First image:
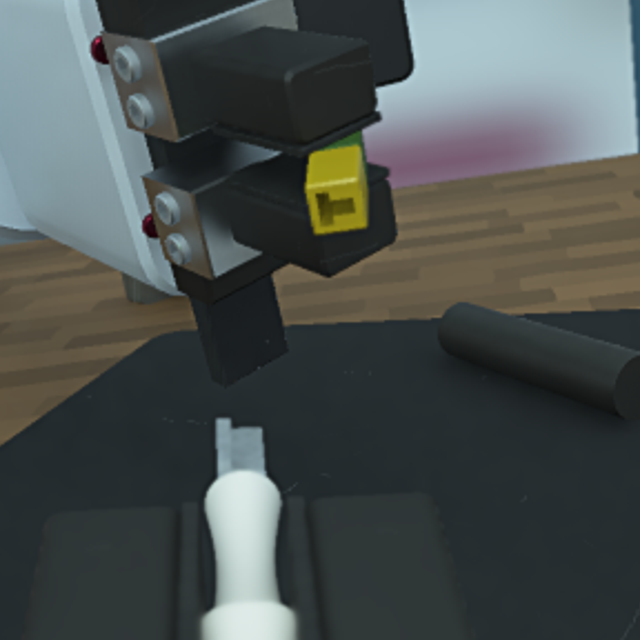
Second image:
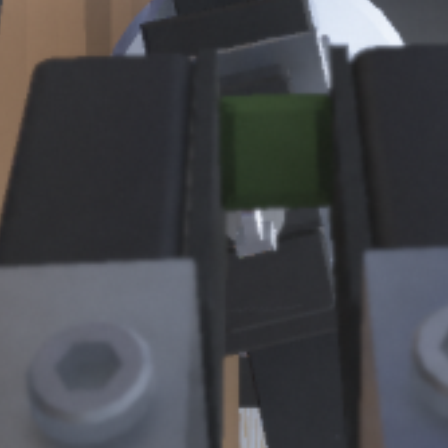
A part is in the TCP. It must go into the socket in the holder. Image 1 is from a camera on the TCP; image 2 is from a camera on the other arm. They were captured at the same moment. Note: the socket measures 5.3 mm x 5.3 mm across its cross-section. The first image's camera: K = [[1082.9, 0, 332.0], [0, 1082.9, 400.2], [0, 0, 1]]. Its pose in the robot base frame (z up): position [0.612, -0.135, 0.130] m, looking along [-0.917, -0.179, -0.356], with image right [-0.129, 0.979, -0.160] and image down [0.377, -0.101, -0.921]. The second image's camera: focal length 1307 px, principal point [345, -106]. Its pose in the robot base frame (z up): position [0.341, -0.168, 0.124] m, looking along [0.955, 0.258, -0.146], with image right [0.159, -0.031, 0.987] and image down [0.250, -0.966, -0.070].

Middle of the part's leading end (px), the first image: [239, 435]
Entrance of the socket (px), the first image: [336, 207]
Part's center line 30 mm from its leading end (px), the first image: [248, 630]
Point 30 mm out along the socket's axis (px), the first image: [329, 306]
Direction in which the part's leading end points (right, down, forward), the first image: [-0.10, -0.53, 0.84]
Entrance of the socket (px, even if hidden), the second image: [276, 152]
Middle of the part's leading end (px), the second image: [252, 234]
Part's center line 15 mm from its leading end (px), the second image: [253, 213]
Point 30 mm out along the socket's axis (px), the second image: [276, 152]
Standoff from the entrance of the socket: 51 mm
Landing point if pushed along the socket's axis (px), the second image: [241, 269]
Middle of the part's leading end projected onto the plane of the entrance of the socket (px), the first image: [274, 237]
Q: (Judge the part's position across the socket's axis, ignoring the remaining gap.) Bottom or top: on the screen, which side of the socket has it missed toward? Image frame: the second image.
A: bottom
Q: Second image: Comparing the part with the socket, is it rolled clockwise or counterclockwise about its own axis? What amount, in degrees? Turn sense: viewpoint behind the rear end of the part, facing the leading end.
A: Clockwise, 10.3°
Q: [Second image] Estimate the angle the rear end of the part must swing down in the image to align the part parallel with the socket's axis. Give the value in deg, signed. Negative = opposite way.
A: 7.4
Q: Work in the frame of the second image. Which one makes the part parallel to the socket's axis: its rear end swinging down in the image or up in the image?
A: Down
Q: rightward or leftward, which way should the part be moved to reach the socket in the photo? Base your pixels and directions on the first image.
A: rightward
